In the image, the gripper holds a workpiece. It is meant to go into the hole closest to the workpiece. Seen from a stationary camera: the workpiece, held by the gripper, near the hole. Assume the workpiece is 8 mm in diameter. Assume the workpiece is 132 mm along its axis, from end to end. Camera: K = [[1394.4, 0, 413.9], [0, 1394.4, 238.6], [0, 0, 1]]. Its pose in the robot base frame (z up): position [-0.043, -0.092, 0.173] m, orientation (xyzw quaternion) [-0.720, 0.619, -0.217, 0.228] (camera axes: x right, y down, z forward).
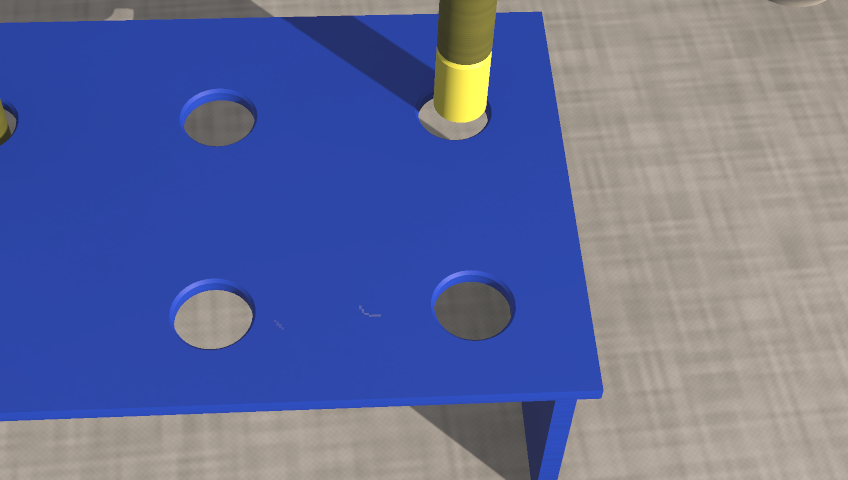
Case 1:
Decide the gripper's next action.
It's lined up and straight, so push it straight in.
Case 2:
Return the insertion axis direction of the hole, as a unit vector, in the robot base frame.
[0.00, 0.00, -1.00]
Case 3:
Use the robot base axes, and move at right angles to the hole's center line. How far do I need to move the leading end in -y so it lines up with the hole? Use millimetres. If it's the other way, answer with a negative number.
-0.9
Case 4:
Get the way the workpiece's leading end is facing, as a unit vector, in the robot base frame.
[0.00, 0.00, -1.00]
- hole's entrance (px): [453, 111]
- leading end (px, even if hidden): [459, 107]
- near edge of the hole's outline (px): [451, 137]
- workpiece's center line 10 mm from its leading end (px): [463, 60]
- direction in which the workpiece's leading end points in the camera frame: [-0.03, 0.60, 0.80]
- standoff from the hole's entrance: 1.1 mm
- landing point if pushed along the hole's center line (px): [459, 111]
